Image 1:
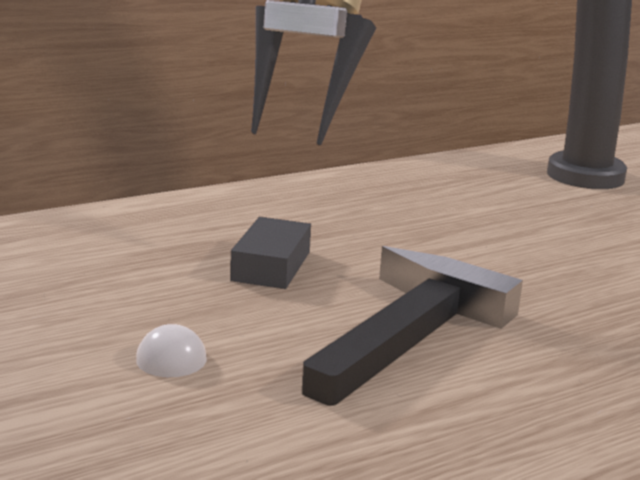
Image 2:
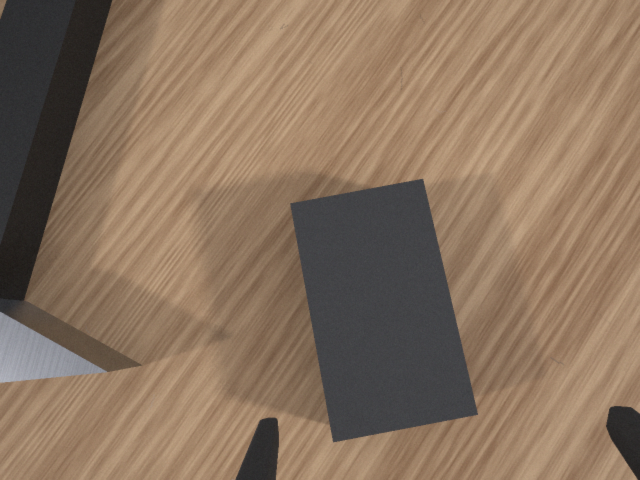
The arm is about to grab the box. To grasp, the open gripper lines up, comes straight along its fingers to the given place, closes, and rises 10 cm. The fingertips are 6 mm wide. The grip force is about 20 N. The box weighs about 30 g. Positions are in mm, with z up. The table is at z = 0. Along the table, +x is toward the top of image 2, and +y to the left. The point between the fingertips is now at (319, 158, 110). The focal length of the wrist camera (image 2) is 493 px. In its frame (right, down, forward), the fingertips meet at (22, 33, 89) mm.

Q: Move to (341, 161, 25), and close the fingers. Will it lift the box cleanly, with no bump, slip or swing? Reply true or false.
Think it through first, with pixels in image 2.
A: Open fingertips: (297, 319) and (461, 313)
Their height above the table: 25 mm
Way in: clear.
The fingers overlap it by 7 mm from their tips.
Width at the pads: 50 mm
Once gripped, the pads press on it about 10° from head-on.
Weight: about 30 g
Center of mass: (376, 306)
The pads can hold that.
Answer: true

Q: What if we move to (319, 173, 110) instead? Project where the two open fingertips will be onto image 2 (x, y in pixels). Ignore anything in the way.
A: (196, 428) and (523, 417)
